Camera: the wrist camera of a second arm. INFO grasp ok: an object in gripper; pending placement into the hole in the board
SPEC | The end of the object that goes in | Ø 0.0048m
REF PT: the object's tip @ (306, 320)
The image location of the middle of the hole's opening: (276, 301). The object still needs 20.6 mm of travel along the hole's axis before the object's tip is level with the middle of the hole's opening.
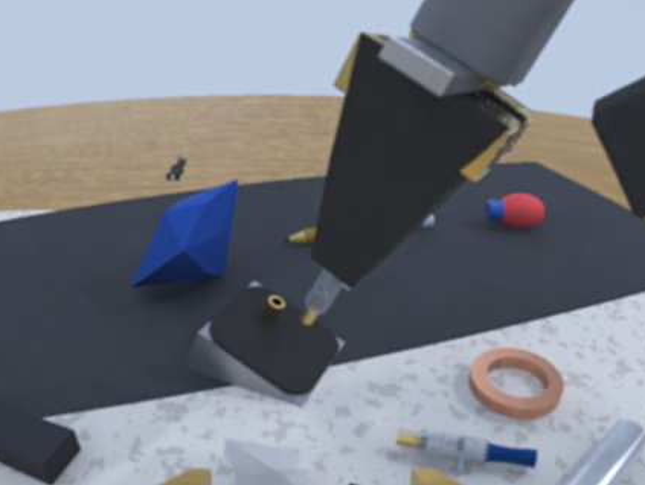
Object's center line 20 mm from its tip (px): (329, 283)
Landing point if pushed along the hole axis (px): (286, 353)
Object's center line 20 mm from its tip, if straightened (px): (328, 283)
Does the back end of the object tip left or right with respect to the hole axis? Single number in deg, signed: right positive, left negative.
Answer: +1
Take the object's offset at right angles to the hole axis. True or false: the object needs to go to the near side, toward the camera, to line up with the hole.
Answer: False
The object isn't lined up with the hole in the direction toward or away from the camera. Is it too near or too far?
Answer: Too near
